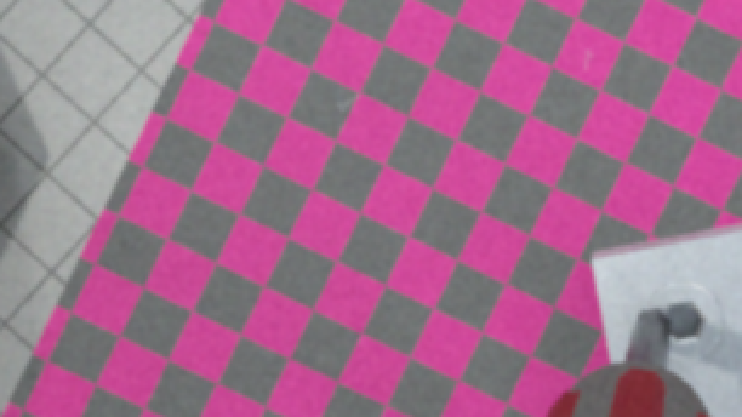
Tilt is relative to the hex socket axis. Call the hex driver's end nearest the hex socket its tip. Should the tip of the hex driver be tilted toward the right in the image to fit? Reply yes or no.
no

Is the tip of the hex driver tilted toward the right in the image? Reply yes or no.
yes

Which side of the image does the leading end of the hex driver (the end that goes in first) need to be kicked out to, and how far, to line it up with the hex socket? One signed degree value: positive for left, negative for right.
4°

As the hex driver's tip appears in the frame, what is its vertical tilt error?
Tip tilted up

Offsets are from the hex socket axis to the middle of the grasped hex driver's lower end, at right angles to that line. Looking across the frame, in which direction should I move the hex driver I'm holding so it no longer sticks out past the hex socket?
To the right.
